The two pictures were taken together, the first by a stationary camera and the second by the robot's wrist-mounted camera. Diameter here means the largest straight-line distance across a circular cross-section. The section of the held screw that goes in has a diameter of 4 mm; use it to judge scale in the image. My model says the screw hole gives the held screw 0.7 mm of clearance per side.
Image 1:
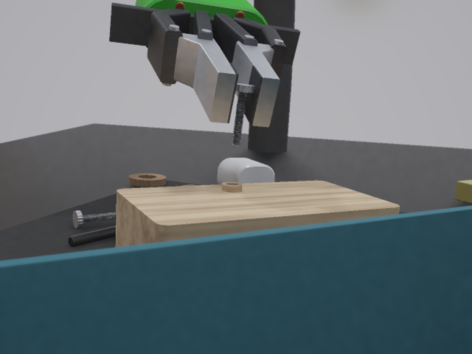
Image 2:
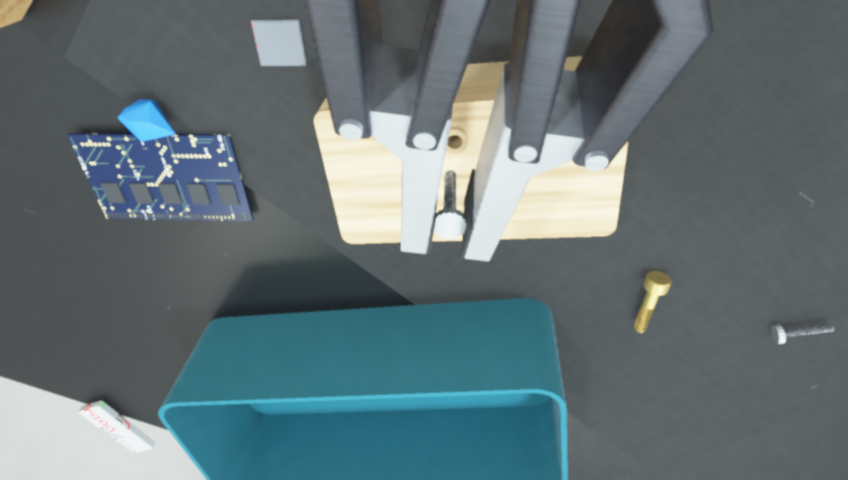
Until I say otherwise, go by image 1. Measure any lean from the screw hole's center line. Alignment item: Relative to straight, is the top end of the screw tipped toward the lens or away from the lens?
The top end is tipped 3.6° toward the lens.
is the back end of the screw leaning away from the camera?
no
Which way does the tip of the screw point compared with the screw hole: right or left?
Left
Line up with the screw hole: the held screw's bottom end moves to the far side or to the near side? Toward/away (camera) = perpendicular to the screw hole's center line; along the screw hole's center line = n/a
Far side
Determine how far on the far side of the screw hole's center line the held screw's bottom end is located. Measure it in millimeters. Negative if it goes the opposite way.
-3
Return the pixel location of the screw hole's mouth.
[232, 184]
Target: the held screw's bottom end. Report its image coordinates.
[235, 145]
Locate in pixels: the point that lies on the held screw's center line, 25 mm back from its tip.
[243, 85]
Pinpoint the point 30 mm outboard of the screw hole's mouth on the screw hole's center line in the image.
[236, 114]
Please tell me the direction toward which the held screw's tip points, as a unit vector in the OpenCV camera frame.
[-0.13, 0.96, 0.24]
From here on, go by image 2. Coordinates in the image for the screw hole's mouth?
[454, 142]
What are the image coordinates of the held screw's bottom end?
[450, 174]
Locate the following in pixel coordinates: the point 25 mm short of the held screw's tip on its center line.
[449, 225]
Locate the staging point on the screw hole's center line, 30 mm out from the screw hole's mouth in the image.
[450, 187]
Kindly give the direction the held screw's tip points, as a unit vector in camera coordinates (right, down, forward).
[0.04, -0.67, 0.74]
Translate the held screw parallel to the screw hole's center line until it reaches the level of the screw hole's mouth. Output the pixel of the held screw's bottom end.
[452, 149]
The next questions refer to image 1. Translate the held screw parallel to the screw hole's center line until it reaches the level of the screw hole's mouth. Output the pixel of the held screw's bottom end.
[233, 185]
